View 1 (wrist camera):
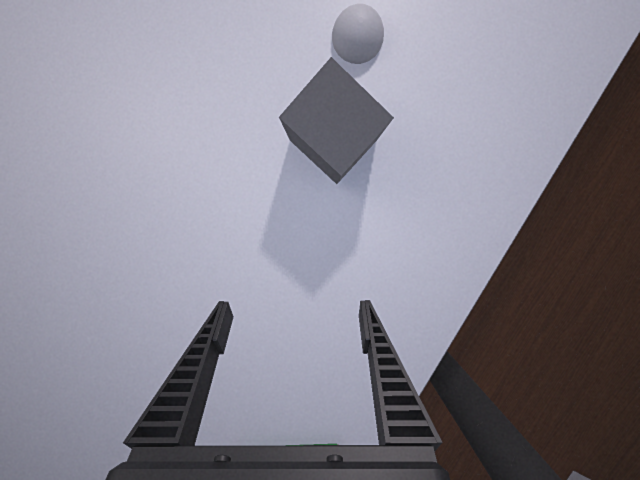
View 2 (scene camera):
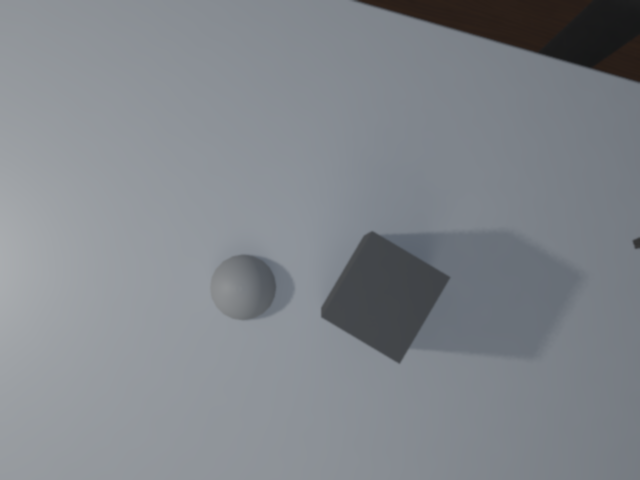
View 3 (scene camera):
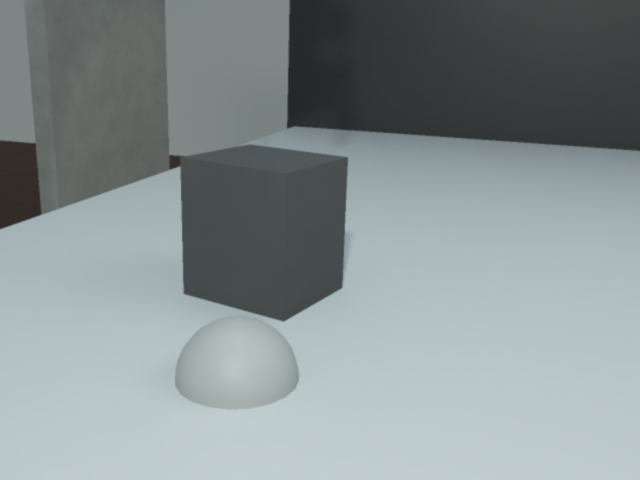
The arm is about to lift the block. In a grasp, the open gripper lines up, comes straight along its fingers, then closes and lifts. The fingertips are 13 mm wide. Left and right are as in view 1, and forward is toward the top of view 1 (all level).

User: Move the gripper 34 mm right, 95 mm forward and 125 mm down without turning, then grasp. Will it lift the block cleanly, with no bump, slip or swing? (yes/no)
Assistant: no

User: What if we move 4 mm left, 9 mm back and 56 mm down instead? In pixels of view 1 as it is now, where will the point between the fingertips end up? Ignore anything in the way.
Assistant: [297, 293]

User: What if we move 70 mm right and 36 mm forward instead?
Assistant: [440, 234]

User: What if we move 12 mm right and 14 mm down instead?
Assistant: [318, 300]

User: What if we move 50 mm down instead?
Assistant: [302, 283]

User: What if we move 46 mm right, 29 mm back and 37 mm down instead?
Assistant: [375, 334]

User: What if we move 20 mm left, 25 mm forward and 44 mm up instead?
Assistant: [222, 279]

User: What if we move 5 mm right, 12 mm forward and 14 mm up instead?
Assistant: [303, 292]

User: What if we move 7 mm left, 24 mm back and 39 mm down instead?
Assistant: [290, 324]
